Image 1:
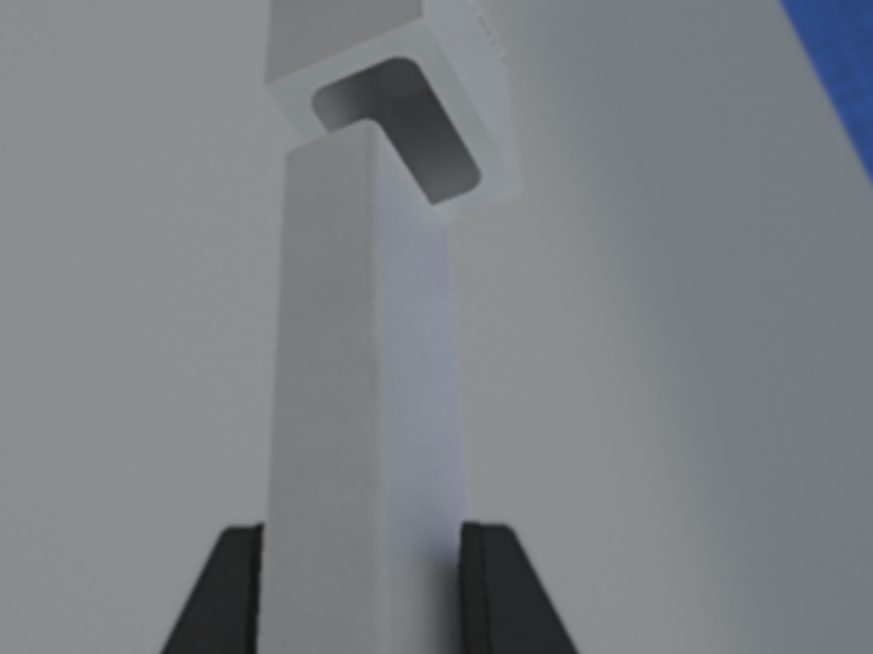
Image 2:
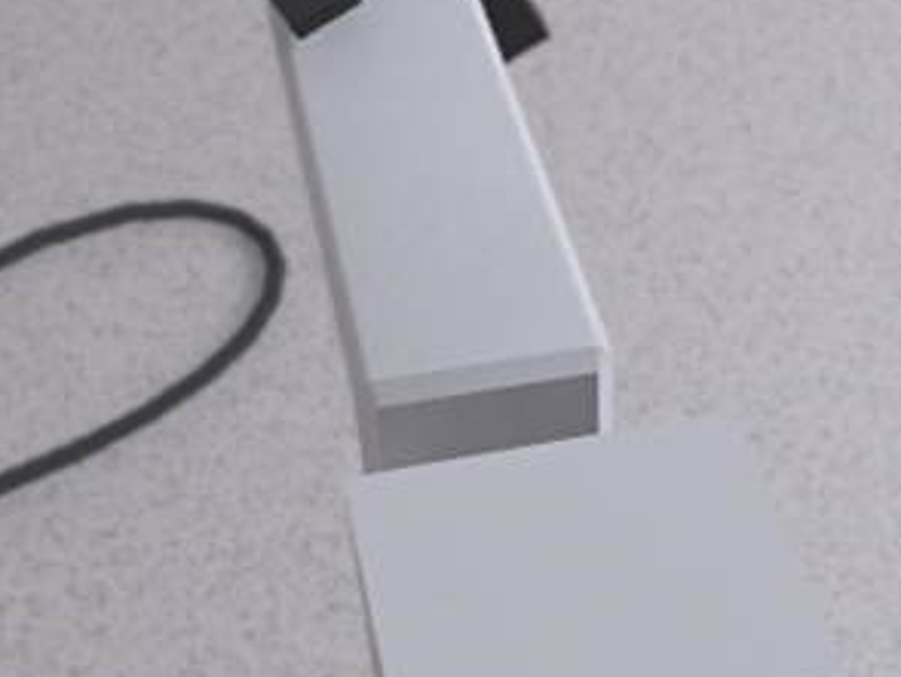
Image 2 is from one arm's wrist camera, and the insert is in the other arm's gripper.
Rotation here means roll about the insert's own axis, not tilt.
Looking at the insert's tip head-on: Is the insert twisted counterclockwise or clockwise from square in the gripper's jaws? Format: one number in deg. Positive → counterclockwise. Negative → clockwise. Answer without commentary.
-27
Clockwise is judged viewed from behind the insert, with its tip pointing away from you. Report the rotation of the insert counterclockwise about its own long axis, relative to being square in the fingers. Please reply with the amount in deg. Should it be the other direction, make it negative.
+27
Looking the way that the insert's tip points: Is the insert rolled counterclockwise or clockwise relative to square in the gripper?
Counterclockwise
